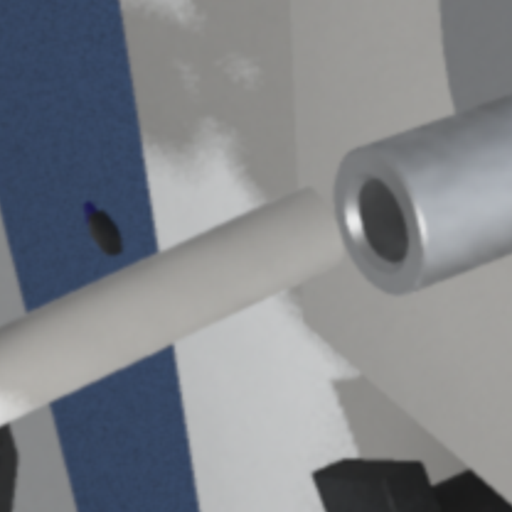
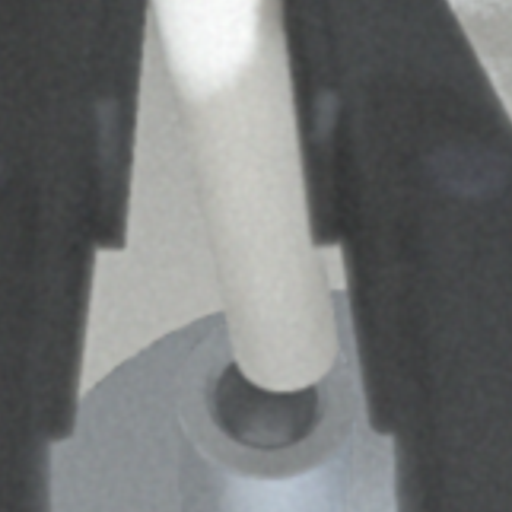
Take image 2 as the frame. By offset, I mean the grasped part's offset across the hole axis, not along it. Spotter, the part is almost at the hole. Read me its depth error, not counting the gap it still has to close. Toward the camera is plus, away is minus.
-1.2 mm

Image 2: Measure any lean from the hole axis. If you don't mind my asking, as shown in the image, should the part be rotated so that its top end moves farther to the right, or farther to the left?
Its top end should move 8° farther to the right.

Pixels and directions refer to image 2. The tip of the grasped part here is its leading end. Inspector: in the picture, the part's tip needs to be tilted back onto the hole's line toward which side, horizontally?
Left

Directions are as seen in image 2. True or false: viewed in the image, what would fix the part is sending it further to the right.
False

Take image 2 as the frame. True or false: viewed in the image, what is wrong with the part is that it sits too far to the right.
True

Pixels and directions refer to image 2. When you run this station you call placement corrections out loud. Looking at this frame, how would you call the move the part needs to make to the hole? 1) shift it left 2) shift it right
1

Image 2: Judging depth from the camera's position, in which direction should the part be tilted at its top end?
Toward the camera's position
